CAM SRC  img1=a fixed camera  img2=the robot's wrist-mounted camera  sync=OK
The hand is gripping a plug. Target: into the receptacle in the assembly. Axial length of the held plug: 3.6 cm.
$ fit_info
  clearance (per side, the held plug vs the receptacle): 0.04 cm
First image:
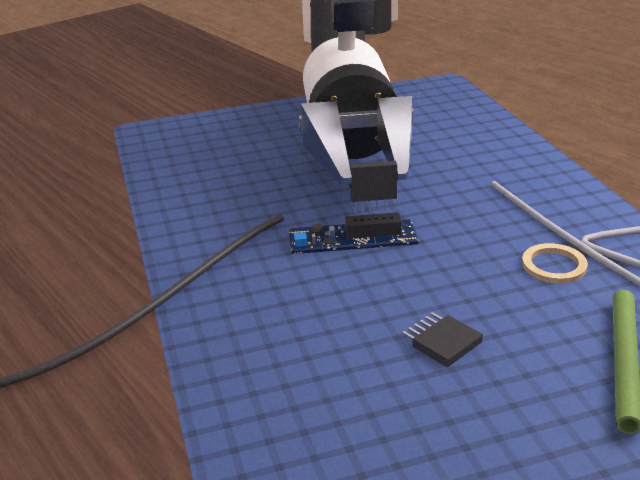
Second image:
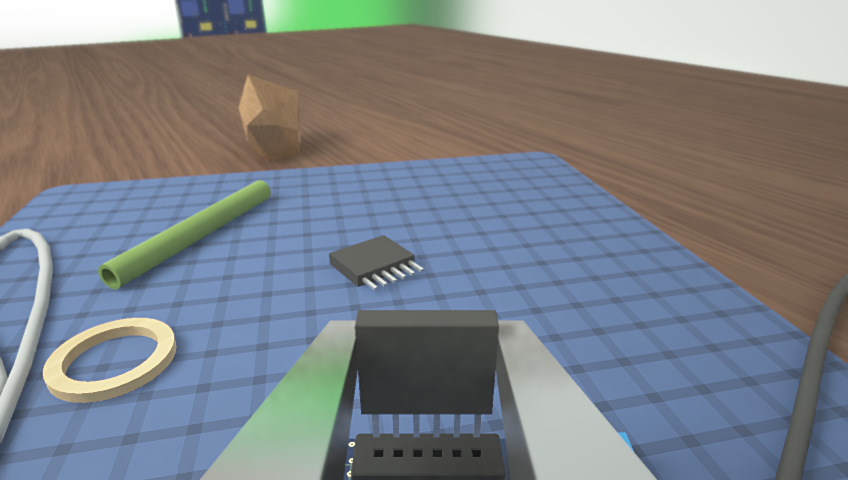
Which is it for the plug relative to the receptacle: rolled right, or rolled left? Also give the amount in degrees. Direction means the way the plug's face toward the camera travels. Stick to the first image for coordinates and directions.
0°
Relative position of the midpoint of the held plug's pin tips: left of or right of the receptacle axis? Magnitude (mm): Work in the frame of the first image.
0 mm
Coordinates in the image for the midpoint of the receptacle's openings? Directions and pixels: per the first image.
(373, 218)
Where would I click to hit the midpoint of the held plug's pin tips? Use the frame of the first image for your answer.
(373, 210)
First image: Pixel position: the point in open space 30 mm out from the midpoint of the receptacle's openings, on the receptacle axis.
(373, 180)
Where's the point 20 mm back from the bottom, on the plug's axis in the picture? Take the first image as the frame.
(373, 185)
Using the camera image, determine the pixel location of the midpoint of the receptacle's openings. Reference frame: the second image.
(427, 452)
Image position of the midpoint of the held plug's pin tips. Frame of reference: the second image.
(426, 434)
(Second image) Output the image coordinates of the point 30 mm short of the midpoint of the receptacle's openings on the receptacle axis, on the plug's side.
(428, 362)
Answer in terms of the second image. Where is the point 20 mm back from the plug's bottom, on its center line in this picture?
(426, 374)
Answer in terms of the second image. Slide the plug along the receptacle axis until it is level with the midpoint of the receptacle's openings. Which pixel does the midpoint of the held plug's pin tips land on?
(426, 452)
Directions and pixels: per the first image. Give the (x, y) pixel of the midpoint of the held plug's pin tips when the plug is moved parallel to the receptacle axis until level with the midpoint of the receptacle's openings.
(373, 218)
